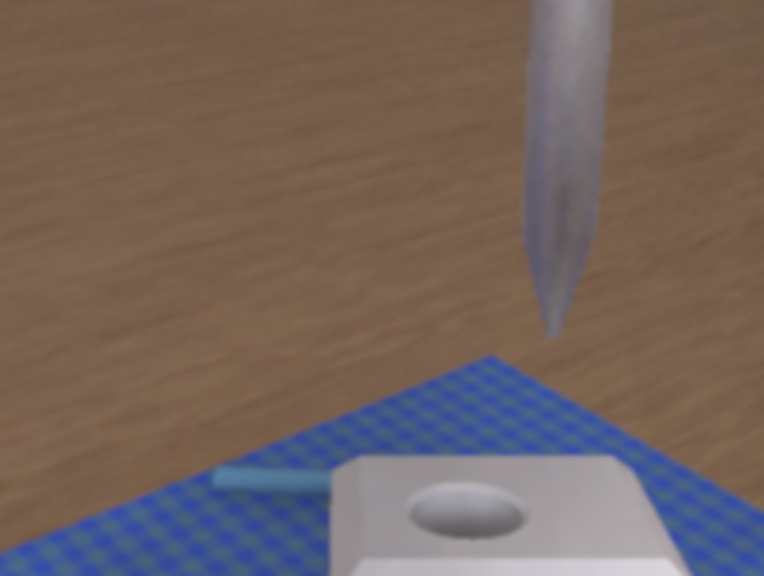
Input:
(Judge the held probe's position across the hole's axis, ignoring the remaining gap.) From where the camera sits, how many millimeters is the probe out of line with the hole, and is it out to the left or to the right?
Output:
6 mm, to the right
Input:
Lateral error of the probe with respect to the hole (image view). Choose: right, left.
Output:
Right
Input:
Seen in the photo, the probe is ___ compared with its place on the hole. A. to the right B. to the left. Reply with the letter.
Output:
A
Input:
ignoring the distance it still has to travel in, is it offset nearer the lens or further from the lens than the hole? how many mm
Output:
further from the lens, 8 mm
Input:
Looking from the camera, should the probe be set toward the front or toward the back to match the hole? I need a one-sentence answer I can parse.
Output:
It should be set toward the front.
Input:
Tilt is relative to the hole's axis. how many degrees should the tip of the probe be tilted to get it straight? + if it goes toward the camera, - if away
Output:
+5°
